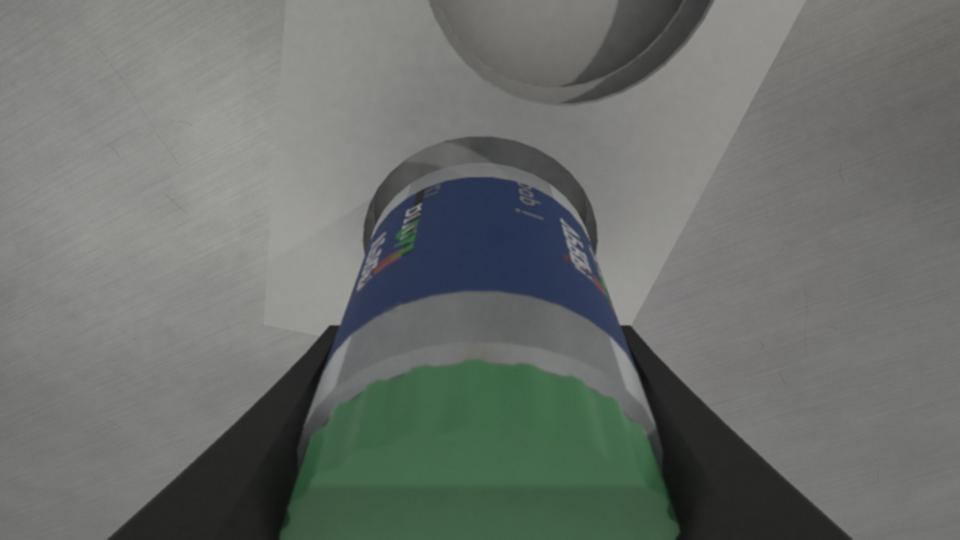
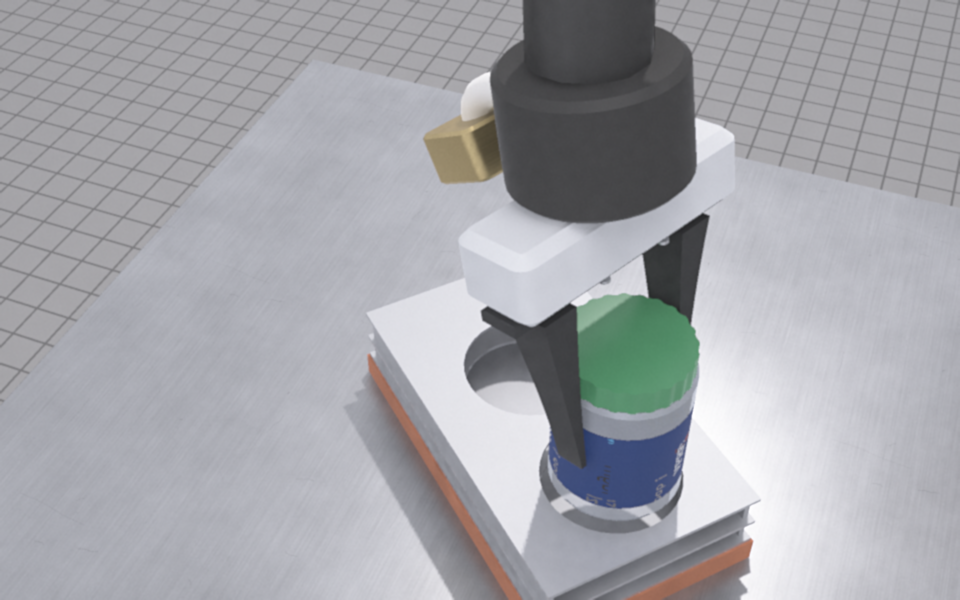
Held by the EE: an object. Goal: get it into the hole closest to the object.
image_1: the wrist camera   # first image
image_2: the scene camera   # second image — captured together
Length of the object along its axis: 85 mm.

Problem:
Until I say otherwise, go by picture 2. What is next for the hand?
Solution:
It's lined up and straight, so slide it straight in.
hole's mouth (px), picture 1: [480, 250]
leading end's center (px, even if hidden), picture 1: [479, 263]
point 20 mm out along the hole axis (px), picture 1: [480, 289]
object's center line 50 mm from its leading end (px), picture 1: [479, 391]
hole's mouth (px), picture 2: [611, 473]
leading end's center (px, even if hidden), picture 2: [614, 468]
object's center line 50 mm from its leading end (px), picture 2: [622, 397]
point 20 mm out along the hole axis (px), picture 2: [614, 446]
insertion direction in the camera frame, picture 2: [0.00, 0.72, 0.70]
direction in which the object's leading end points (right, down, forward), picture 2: [0.00, 0.72, 0.70]
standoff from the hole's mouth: 5 mm
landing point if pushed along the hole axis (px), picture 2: [613, 475]
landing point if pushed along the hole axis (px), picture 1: [479, 254]
